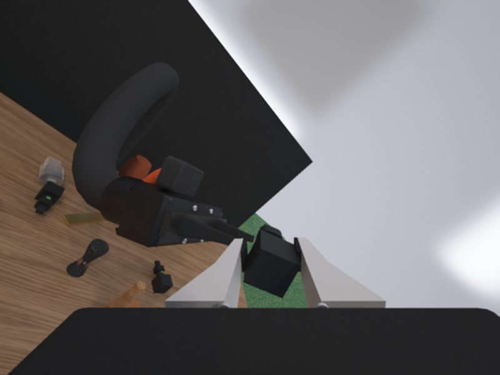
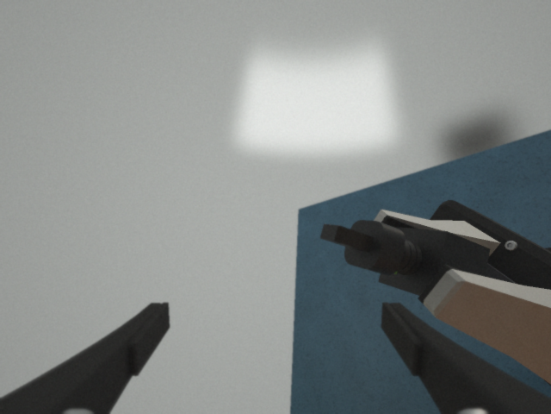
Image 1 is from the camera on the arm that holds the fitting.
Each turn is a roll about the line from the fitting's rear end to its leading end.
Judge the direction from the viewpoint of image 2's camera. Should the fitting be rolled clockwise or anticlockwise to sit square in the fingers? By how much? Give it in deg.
Clockwise, 27°
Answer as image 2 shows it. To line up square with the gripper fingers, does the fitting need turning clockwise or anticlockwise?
Clockwise
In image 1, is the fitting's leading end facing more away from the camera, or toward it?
Away
